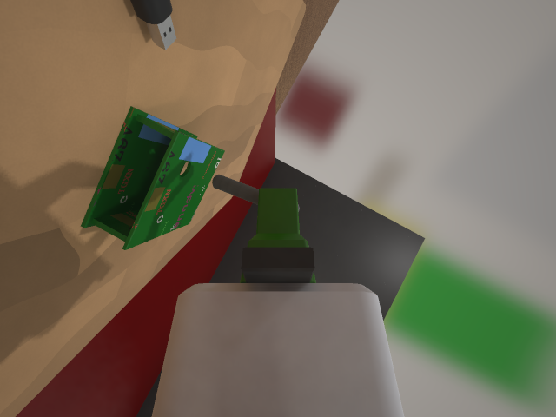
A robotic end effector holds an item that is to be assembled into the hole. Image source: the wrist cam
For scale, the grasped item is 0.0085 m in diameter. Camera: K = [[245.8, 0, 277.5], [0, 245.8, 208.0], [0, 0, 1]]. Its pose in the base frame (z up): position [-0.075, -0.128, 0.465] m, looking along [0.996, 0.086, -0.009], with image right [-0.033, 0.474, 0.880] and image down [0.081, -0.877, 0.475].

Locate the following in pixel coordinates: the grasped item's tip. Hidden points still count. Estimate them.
(214, 180)
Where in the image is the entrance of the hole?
(185, 169)
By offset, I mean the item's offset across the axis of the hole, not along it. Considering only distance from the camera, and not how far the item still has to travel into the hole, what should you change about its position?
Move it closer to the camera
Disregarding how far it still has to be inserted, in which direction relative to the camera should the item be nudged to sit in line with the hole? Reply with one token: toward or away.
toward
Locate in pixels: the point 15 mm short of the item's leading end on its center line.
(237, 188)
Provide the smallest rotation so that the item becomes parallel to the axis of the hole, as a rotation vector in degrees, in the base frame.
[6, 14, 0]
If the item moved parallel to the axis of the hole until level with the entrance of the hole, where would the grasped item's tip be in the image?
(190, 167)
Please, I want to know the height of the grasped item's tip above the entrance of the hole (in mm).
16
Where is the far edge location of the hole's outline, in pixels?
(188, 170)
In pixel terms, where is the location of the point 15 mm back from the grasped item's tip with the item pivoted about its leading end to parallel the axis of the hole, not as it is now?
(237, 192)
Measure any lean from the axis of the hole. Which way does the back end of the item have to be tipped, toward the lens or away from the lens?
Away from the lens
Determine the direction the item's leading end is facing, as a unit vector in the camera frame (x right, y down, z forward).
[-0.91, -0.35, 0.24]
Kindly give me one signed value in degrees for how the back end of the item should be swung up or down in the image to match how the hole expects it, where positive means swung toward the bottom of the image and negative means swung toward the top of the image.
+6.5°
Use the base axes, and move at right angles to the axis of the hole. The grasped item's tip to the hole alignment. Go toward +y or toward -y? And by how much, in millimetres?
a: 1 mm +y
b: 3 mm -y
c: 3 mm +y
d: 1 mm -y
b
